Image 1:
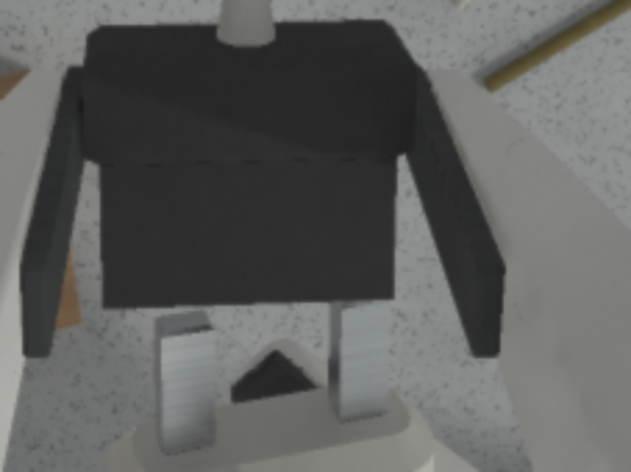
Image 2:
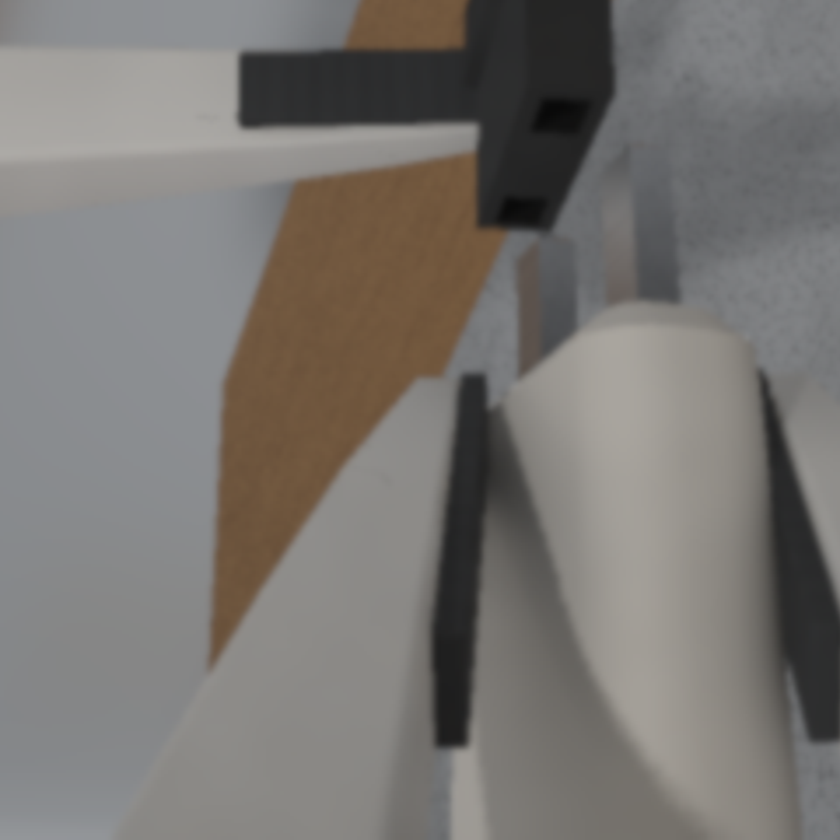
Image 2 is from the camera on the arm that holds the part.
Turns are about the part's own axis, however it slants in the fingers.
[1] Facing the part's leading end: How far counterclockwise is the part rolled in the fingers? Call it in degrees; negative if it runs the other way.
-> +22
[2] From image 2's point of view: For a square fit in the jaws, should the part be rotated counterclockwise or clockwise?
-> Counterclockwise
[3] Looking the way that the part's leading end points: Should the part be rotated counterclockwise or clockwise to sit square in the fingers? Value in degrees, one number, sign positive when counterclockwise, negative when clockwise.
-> +22
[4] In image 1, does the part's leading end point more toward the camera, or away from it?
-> Toward
